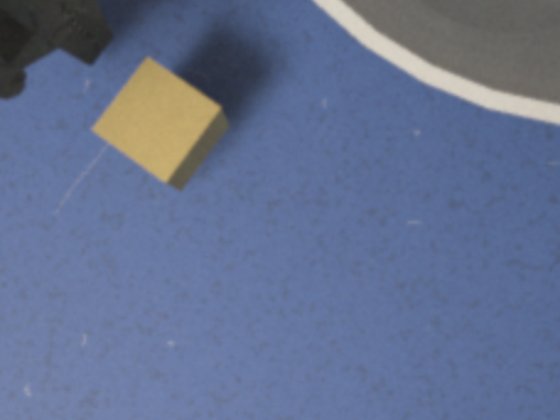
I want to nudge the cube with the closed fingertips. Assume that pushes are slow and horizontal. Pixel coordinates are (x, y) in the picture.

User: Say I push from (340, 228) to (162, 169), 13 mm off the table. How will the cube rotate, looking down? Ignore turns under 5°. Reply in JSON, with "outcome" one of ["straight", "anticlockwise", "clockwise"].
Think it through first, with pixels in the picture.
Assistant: In the picture, it goes mostly left.
The center of mass is at (164, 127).
The push's line passes below the center of mass.
Pushing left, below the center of mass, turns it clockwise.
Answer: {"outcome": "clockwise"}
